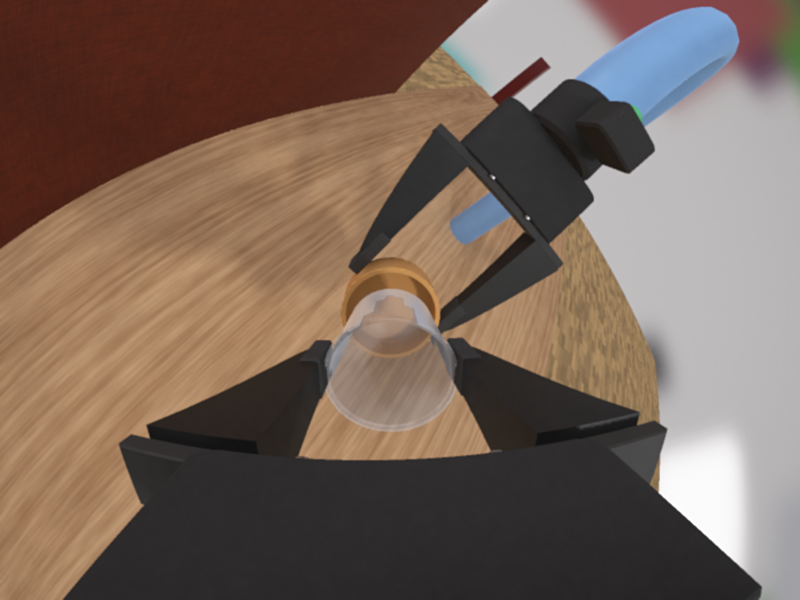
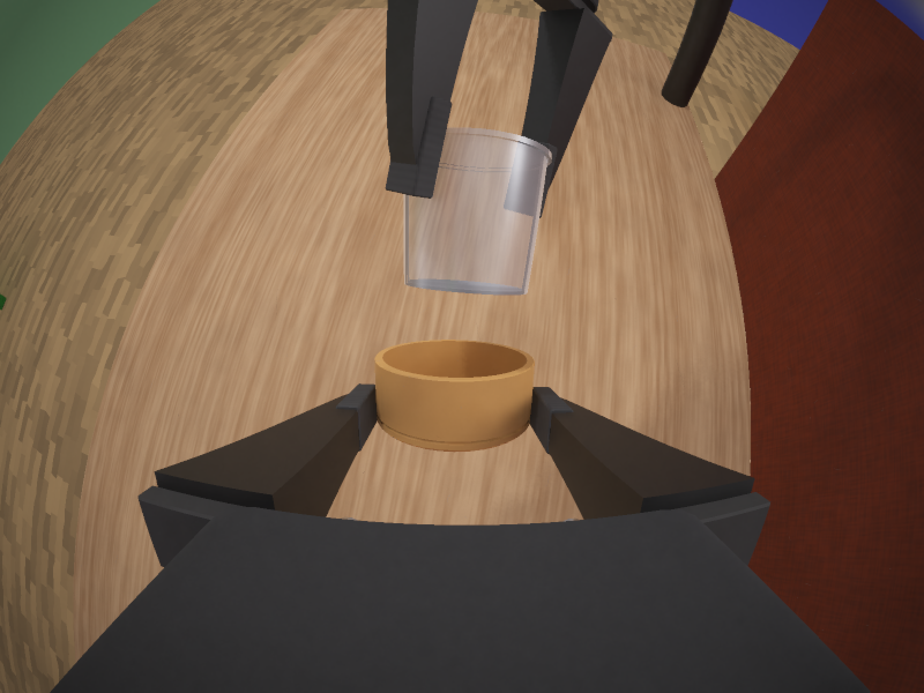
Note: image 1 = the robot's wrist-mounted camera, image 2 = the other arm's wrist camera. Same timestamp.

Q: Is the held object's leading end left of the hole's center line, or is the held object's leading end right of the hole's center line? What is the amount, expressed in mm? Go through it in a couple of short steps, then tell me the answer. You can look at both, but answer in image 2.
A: Leading end at [465, 287], hole at [454, 356]
Gap along the axis ≈ 27.7 mm
Pushed straight in, it lands at [463, 358]
Its miss has a component of 9.1 px right
Scale that way ≈ 2.54 px/mm
Offset = 9.1 / 2.54 = 3.6 mm
Answer: Right, 3.6 mm
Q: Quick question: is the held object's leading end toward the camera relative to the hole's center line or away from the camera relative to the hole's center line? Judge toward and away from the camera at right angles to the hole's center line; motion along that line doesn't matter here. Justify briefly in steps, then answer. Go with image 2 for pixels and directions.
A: Image 2: leading end at [465, 287], hole at [454, 356]
Image 1: leading end at [391, 328], hole at [390, 315]
Let g be the gap along the axis, d the offset away from image 2's camera, and s the offset to the right in image 2
s ≈ 3.6 mm
In image 2 it looks 26.1 mm out along the axis: 0.97 g + 0.25 d = 26.1
In image 1 it looks -0.2 mm across the axis (right is positive): -0.74 d - 0.67 s = -0.2
Solving: g = 27.7 mm, d = -3.0 mm
Answer: Toward
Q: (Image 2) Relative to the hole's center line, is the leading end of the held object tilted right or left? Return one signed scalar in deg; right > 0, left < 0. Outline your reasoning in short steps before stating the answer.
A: Leading end at [465, 287]
50 mm back along its center line: [475, 157]
If it were straight, that would be at [468, 157]
The difference has a component of 6.9 px right
At about 2.65 px/mm, that's 6.9 / 2.65 = 2.6 mm
Its back end leans asin(2.6 / 50) = 3° that way, so its leading end points left
Answer: -3
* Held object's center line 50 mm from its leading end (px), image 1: [390, 377]
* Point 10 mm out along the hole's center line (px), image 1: [391, 322]
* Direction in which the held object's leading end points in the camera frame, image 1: [-0.01, -0.31, 0.95]
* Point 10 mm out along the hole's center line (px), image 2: [455, 331]
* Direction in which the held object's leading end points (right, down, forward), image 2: [-0.07, 0.98, 0.21]
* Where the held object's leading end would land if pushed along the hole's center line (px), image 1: [390, 309]
